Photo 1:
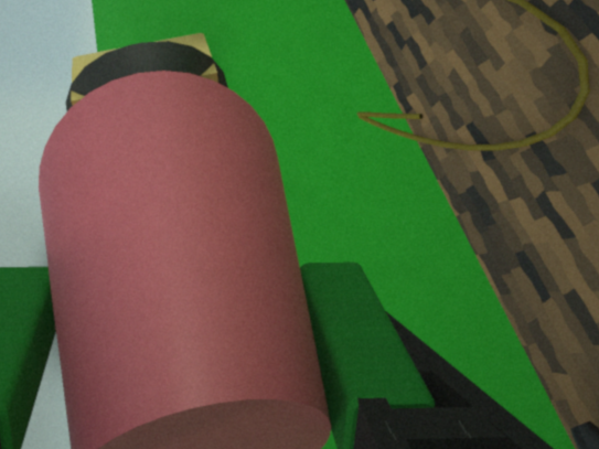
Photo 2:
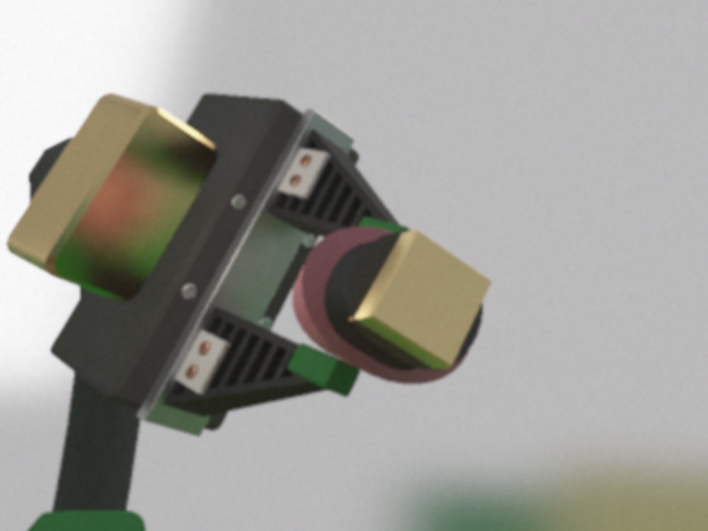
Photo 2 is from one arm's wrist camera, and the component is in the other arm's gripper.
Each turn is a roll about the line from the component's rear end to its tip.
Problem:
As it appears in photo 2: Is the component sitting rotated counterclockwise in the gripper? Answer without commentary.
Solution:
no
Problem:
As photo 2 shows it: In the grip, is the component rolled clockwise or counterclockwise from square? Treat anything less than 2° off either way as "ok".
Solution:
clockwise
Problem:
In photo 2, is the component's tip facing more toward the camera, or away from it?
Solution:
toward
